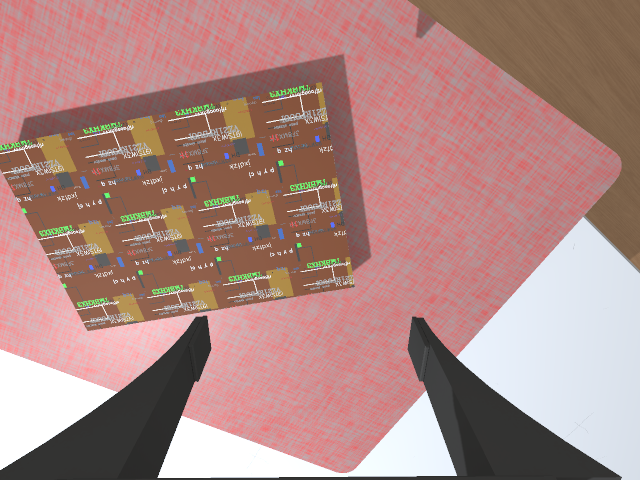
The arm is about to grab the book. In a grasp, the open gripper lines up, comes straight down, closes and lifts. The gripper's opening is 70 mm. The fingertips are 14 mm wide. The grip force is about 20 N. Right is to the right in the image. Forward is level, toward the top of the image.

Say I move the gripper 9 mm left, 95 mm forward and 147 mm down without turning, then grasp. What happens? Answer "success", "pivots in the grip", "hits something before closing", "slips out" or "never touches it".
never touches it

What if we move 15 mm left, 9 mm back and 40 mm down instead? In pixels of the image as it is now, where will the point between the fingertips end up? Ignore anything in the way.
[277, 295]

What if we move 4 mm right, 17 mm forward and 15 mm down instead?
[319, 269]
